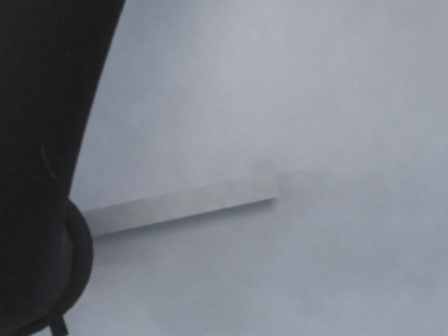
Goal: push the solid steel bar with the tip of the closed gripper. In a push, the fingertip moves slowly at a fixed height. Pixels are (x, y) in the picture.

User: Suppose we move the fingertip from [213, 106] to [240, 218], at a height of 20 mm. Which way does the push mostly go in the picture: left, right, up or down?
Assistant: down

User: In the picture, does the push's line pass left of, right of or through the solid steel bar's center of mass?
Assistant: Right of it

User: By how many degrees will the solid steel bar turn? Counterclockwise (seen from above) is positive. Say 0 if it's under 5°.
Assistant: -29
